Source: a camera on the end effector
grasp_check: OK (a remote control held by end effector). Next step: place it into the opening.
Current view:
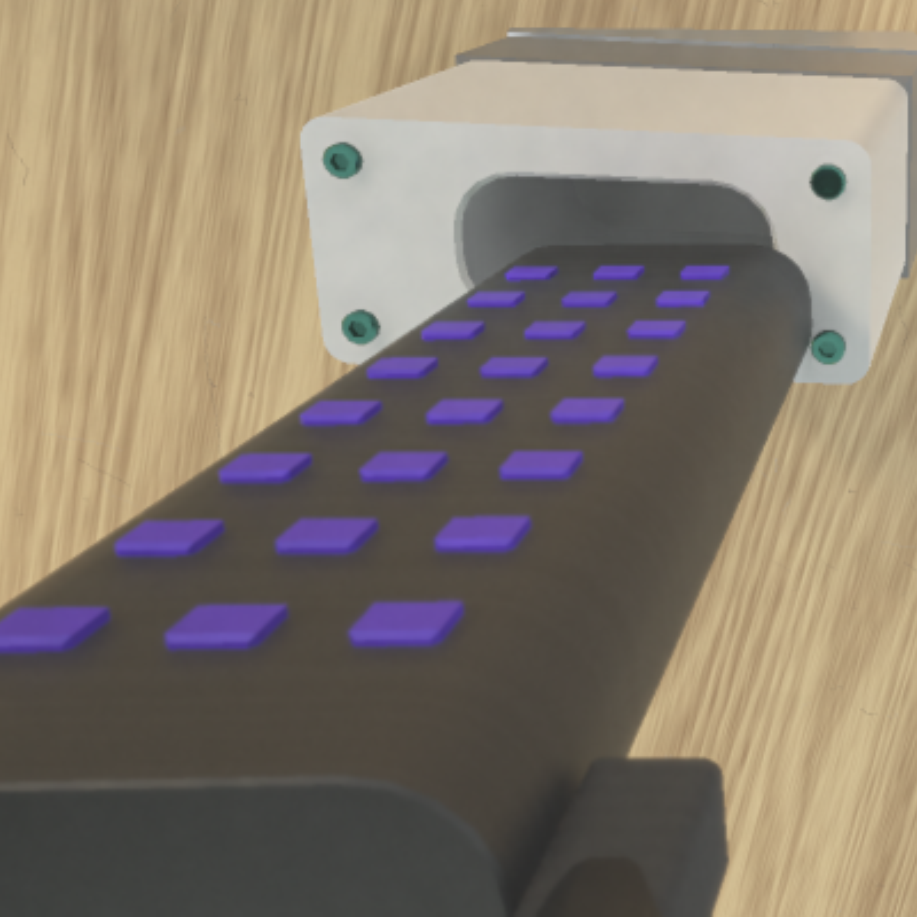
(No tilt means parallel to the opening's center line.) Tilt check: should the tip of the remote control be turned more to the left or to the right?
right

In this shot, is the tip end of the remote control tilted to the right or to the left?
It's tilted to the left.

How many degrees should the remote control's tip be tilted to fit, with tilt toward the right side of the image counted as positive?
2.4°

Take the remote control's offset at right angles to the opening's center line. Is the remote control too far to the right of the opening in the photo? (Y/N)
Y

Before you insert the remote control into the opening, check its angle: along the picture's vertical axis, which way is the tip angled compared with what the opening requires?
Down

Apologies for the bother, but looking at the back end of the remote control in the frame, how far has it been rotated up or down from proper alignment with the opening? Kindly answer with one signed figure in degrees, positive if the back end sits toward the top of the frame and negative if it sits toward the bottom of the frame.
+3.6°

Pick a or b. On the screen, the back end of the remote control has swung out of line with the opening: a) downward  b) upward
b

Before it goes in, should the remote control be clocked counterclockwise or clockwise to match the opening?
clockwise

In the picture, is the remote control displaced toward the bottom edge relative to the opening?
Yes
